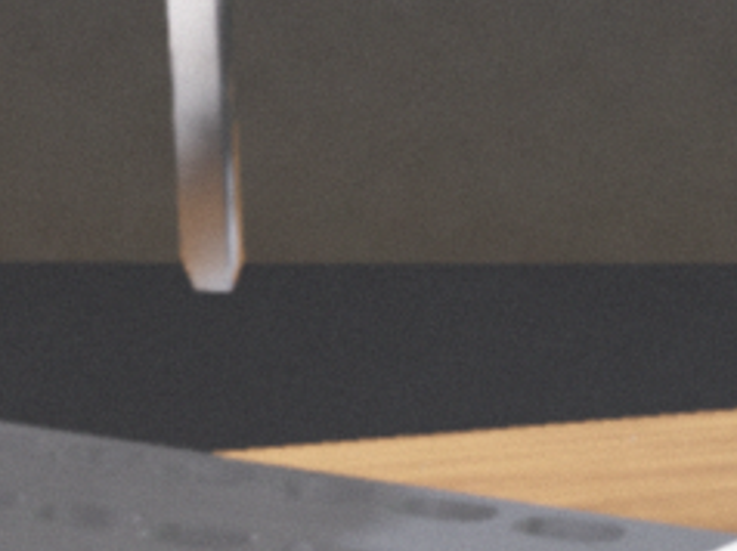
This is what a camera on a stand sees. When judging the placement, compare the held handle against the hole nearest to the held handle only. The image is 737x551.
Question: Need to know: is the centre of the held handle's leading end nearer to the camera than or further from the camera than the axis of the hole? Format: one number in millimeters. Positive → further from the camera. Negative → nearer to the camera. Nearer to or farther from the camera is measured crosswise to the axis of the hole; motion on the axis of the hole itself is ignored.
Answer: +0.3
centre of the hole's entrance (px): (208, 473)
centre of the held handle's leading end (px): (213, 289)
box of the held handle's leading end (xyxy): [195, 286, 231, 291]
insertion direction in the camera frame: [0.04, 0.94, 0.34]
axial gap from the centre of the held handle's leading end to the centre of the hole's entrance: 24.3 mm
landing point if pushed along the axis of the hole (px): (221, 472)
